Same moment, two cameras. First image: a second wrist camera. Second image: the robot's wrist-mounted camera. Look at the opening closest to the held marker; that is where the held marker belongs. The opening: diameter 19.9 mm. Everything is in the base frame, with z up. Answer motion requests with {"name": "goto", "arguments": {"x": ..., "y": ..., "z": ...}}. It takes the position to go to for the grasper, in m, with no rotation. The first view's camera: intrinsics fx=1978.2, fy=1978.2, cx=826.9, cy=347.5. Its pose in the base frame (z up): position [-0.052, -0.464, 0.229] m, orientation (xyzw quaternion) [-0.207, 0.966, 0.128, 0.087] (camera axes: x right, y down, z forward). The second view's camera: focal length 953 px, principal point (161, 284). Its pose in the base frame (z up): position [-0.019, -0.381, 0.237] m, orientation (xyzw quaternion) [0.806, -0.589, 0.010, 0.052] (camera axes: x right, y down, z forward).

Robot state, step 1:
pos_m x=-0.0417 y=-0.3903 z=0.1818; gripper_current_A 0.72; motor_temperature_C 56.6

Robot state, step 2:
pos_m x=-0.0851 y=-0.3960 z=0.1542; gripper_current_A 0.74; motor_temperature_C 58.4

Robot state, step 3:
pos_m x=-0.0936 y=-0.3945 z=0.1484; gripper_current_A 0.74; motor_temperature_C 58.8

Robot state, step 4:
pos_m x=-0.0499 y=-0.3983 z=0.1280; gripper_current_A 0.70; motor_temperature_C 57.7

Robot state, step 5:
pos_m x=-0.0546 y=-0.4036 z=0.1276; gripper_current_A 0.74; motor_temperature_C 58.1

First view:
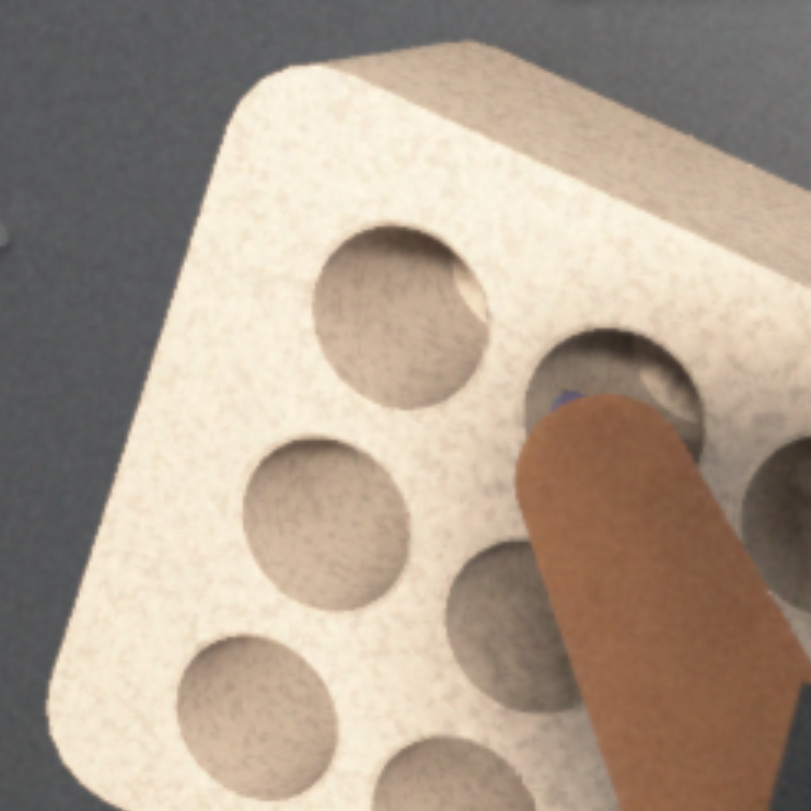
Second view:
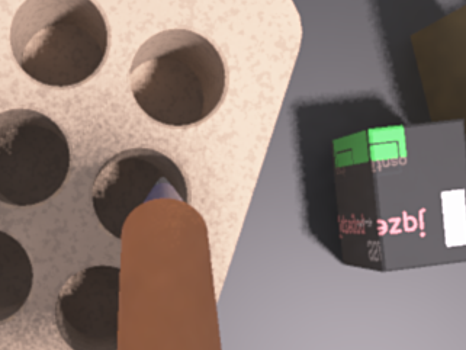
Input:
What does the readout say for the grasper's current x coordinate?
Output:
-0.0546
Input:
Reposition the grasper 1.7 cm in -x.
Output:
{"name": "goto", "arguments": {"x": -0.0716, "y": -0.4036, "z": 0.1276}}
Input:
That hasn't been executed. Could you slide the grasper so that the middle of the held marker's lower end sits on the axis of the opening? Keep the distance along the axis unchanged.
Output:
{"name": "goto", "arguments": {"x": -0.0586, "y": -0.4005, "z": 0.1276}}
